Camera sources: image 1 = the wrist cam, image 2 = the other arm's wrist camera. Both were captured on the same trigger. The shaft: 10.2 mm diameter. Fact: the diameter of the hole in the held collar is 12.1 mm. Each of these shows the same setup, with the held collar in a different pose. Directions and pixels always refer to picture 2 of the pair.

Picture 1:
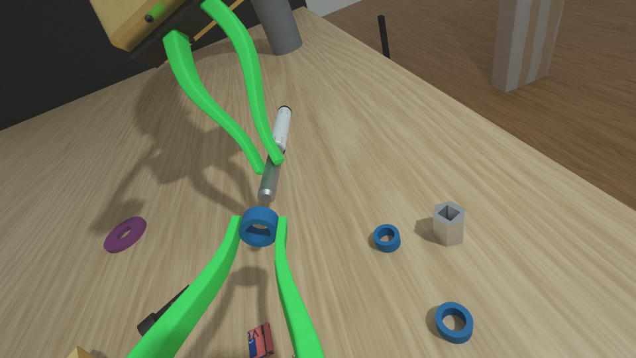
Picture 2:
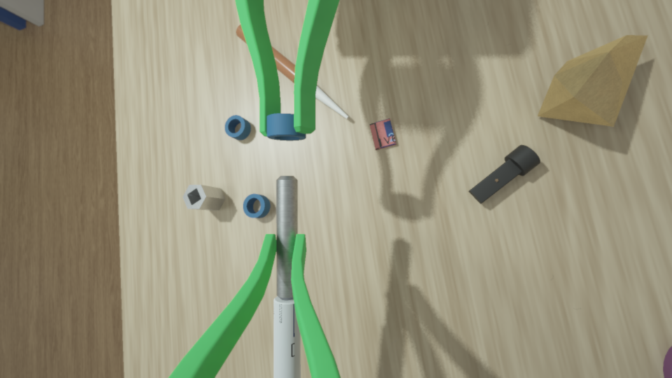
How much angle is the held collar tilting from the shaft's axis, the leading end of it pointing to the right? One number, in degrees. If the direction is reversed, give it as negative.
0
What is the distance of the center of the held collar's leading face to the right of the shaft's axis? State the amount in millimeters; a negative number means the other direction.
0

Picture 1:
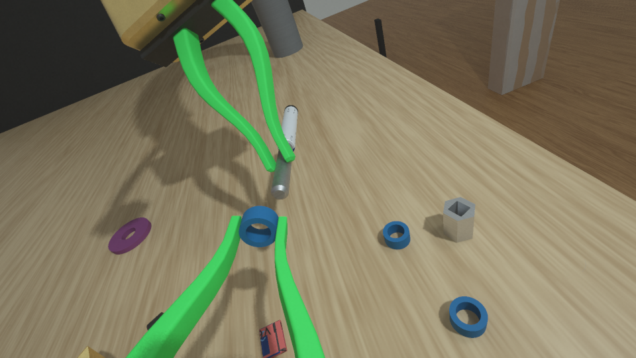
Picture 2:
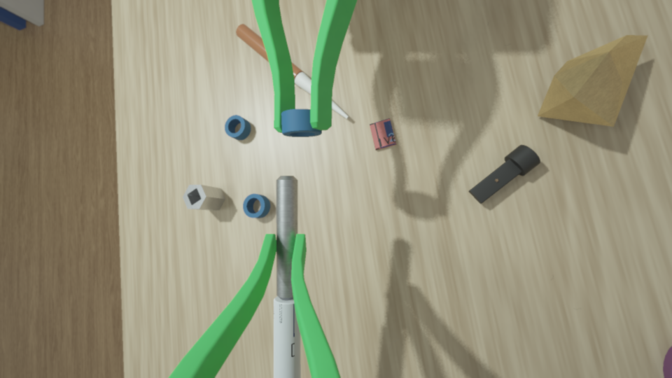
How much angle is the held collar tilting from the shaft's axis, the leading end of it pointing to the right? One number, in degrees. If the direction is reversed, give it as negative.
2
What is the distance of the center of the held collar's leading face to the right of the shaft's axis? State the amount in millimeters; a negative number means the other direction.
7

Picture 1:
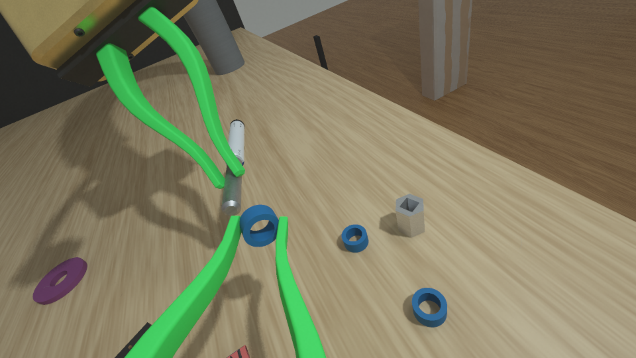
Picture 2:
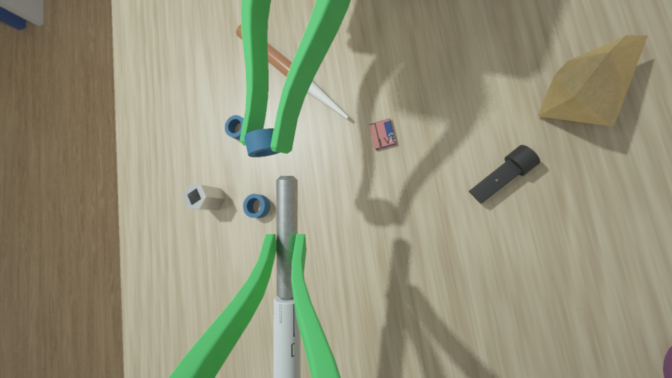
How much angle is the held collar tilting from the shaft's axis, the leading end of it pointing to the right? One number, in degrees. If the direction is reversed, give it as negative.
12
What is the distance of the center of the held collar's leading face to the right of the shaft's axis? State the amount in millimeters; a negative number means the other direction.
-10

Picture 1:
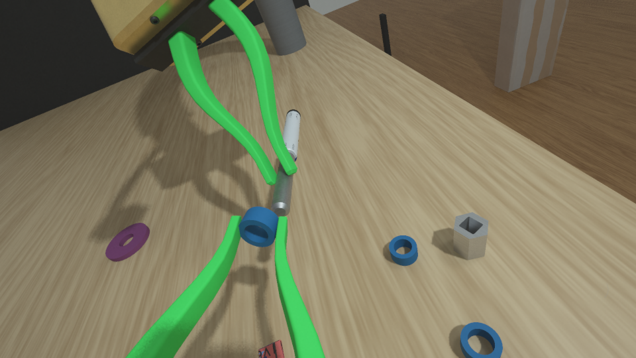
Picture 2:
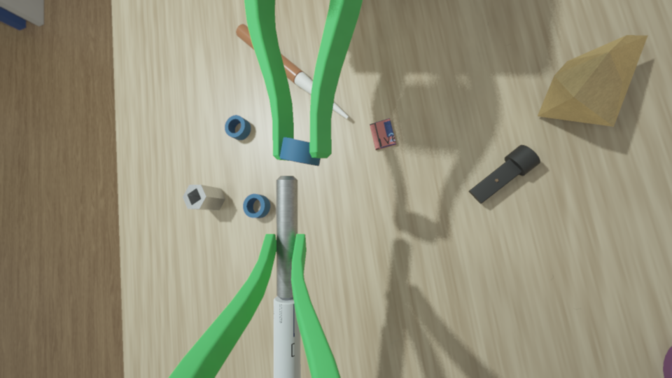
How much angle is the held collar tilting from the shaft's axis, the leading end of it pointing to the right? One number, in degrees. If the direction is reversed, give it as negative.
-11
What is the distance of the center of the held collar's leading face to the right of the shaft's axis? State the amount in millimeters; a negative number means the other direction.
6

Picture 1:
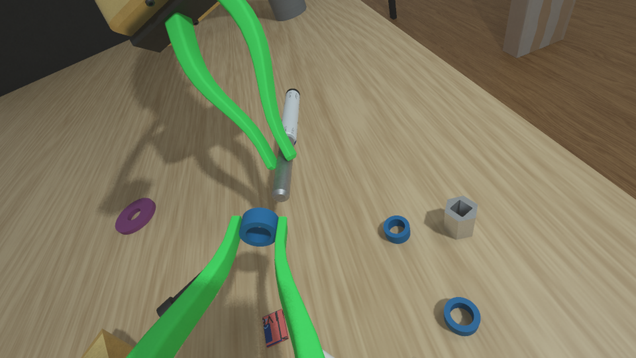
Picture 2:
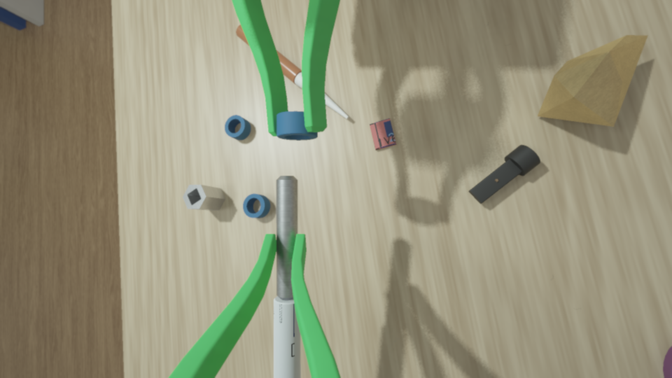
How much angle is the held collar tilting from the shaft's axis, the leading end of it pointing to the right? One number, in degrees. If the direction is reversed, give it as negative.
1
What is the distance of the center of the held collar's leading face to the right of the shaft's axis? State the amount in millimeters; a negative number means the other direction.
5

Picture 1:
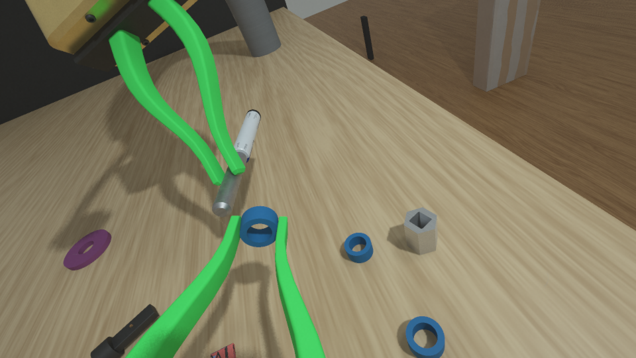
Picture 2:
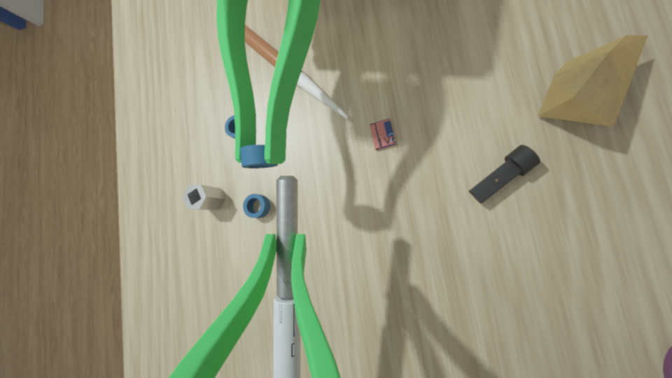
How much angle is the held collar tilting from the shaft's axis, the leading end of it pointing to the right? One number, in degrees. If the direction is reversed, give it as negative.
4
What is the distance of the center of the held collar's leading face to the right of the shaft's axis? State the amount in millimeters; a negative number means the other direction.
-13
